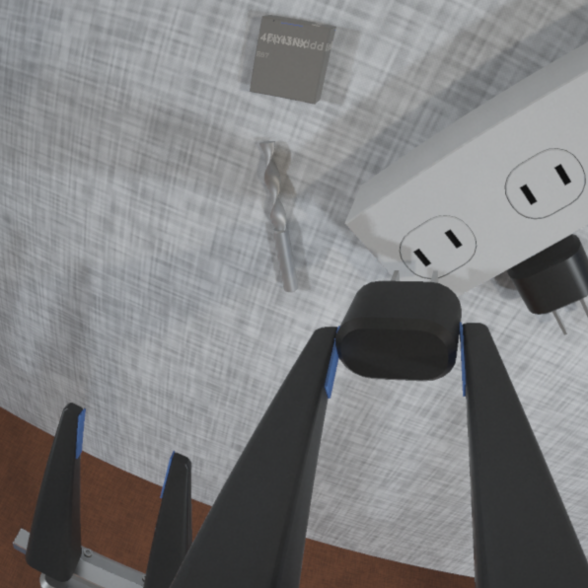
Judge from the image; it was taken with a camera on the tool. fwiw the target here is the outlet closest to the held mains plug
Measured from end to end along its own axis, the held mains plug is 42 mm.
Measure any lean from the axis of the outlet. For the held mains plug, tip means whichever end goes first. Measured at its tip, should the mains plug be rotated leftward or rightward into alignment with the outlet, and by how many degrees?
Leftward, 5°
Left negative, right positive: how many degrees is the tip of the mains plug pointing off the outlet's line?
5°
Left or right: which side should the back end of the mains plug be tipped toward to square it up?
Right
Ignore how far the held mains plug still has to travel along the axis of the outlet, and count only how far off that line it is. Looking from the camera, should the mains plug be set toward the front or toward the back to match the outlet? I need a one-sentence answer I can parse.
It should be set toward the front.
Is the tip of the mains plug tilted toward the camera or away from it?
away
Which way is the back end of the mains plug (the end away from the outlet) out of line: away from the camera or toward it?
Toward it
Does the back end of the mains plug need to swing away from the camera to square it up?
Yes
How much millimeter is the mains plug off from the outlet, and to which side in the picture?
6 mm to the left
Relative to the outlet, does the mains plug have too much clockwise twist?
Yes.
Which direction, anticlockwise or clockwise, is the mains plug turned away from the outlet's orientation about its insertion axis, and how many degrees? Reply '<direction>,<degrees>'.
clockwise,33
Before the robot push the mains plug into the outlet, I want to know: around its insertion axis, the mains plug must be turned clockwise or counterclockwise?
Counterclockwise
